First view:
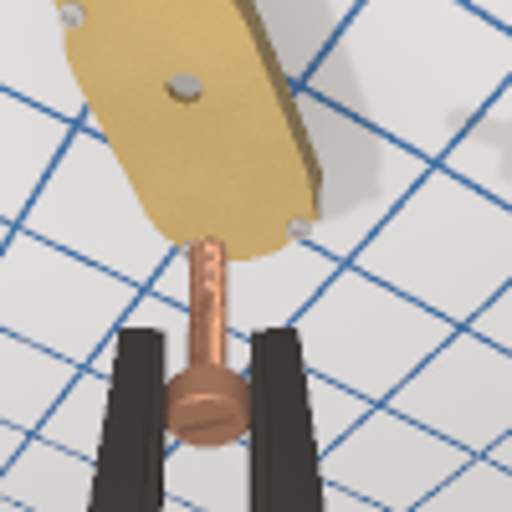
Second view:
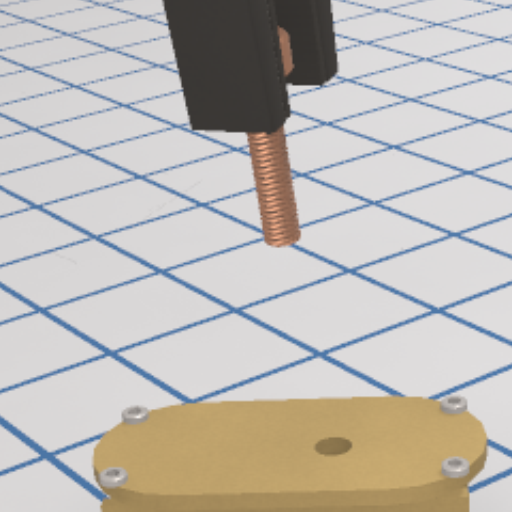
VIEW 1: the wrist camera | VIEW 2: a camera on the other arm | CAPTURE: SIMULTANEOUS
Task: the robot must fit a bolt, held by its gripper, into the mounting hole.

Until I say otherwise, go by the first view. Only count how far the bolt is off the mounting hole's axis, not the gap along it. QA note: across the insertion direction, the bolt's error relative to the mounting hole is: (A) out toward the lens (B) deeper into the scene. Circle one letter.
B
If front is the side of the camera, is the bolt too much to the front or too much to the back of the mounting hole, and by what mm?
Too much to the back, 0.8 mm.
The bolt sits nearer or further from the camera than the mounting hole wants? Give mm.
Further, 0.8 mm.
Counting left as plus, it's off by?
-8.6 mm
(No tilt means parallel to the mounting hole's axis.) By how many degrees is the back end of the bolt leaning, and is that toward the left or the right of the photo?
6.4°, toward the right.
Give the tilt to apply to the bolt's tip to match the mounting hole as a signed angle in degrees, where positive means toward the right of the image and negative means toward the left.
+6.4°
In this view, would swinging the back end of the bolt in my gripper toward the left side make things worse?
No
